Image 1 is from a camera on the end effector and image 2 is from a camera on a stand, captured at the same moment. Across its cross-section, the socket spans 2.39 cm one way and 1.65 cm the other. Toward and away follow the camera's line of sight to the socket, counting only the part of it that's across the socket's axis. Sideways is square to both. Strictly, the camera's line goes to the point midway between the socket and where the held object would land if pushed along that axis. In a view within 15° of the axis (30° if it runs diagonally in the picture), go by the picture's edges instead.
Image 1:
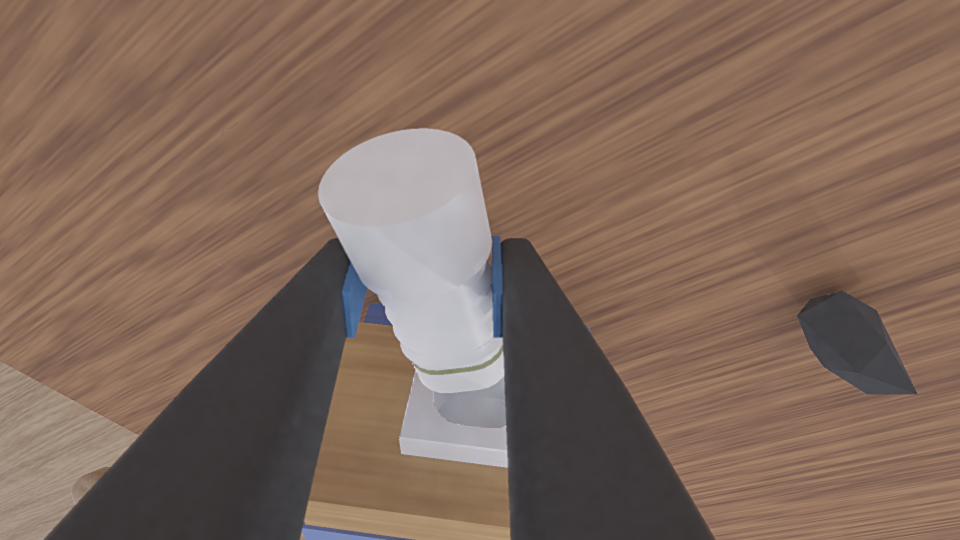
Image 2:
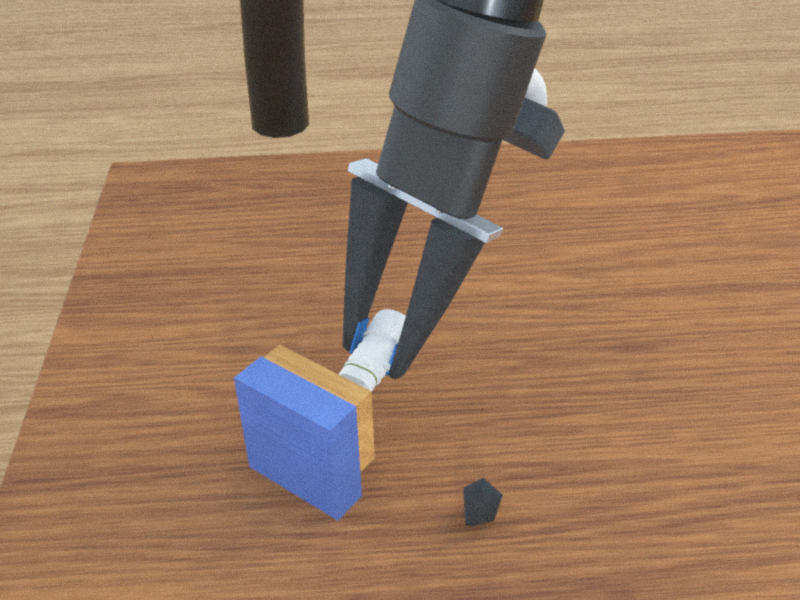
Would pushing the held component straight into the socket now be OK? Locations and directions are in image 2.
No. Tilt the held component's rear end 10° toward the bottom of the picture and 7° to the near side, pivoting on its tip. Turn it 8° clockwise, as seen from its rear end. Shift the held component 3.1 mm toward the bottom of the picture and 1.9 mm to the near side. Then guide it straight in.
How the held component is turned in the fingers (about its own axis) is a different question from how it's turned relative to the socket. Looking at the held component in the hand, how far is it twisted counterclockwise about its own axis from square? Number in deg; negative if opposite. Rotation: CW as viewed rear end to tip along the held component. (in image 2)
0
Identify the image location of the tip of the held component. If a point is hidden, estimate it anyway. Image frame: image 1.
[464, 365]
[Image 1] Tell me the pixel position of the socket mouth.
[479, 397]
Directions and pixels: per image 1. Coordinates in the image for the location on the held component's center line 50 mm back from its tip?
[411, 217]
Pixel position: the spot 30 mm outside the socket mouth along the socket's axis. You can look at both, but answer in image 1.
[479, 326]
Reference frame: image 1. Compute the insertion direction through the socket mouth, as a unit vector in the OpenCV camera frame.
[0.00, 0.67, 0.74]
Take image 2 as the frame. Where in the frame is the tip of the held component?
[353, 385]
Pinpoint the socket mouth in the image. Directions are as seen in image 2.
[344, 400]
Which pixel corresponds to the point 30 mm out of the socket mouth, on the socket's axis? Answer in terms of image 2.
[374, 373]
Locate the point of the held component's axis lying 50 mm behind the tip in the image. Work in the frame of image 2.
[387, 337]
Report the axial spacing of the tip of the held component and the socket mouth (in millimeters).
13.7 mm
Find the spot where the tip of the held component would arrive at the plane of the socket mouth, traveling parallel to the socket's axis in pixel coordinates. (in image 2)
[339, 398]
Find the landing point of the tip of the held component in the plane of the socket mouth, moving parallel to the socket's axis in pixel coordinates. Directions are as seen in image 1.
[465, 396]
